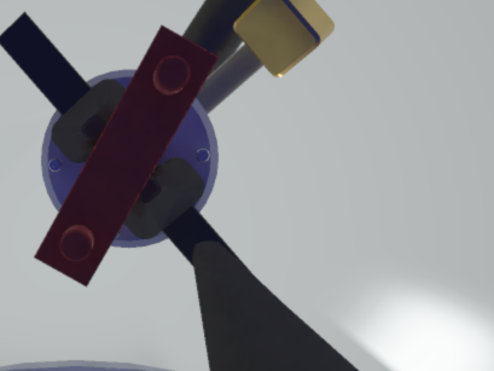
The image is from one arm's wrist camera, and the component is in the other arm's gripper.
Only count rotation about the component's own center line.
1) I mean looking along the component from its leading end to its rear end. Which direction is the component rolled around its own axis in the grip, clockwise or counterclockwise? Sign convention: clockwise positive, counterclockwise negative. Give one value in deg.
-19

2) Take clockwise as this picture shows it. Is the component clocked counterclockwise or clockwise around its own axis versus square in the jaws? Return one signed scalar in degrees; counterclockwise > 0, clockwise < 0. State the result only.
19
